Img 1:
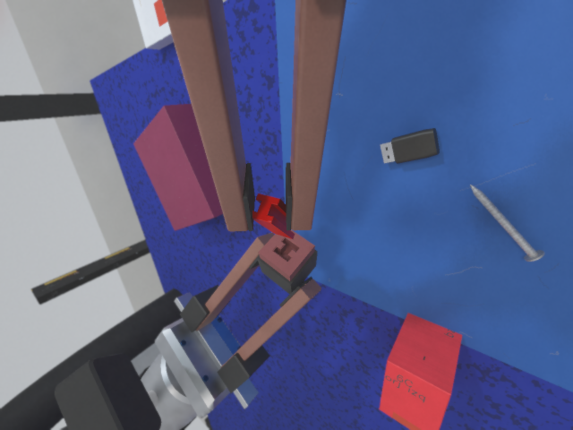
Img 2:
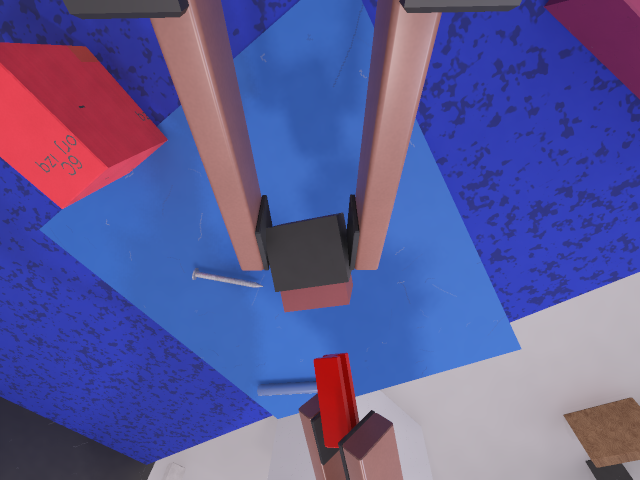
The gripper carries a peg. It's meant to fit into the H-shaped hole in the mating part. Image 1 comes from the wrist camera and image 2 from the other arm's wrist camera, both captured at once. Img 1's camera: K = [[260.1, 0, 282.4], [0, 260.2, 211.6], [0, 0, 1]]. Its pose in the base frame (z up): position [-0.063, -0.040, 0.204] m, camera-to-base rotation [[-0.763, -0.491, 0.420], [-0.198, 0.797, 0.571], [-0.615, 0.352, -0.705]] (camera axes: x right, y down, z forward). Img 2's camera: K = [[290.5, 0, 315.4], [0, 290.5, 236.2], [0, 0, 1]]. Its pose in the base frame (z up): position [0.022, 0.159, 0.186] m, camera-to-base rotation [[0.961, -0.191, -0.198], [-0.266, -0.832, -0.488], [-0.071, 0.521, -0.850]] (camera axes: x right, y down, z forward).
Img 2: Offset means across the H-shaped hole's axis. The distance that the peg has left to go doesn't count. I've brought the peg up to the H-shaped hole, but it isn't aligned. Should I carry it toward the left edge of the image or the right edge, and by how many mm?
The right edge, 0.9 mm
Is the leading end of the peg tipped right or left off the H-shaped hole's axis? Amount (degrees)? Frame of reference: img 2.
right, 3 degrees
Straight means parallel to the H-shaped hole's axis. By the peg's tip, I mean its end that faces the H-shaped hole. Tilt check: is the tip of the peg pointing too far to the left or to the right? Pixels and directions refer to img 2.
right
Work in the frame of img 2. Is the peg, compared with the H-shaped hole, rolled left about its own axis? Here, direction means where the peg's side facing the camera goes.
yes
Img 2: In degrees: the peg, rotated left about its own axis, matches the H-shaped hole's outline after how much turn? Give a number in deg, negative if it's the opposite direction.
-16
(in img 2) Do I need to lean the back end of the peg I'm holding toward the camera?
No.
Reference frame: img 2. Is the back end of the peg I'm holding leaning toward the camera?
Yes.
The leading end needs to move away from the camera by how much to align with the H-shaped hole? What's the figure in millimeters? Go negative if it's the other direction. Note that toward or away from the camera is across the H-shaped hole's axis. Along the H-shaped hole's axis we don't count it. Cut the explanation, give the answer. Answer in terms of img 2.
-1.6
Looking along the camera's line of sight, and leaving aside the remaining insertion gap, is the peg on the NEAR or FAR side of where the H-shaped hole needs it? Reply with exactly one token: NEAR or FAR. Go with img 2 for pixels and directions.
FAR
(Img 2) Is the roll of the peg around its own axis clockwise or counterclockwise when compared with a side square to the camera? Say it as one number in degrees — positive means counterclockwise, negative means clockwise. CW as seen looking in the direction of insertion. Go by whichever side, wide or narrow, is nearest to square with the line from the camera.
28
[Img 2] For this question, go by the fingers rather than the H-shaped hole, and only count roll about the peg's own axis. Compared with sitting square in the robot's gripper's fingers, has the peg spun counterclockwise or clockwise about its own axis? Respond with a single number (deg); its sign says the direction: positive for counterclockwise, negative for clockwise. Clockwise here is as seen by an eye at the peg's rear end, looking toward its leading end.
-22
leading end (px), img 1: (287, 226)
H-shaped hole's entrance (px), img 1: (286, 248)
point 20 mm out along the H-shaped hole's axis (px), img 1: (284, 233)
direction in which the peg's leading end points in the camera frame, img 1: [0.32, 0.30, 0.90]
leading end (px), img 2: (330, 355)
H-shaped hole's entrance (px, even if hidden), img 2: (321, 297)
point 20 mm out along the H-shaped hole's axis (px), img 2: (330, 341)
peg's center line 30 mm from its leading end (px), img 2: (342, 432)
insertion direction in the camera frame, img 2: [-0.19, -0.98, -0.08]
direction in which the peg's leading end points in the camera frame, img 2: [-0.15, -0.95, 0.28]
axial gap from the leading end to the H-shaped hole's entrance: 27.3 mm
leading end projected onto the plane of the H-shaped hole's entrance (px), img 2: (319, 297)
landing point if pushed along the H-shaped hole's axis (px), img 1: (289, 248)
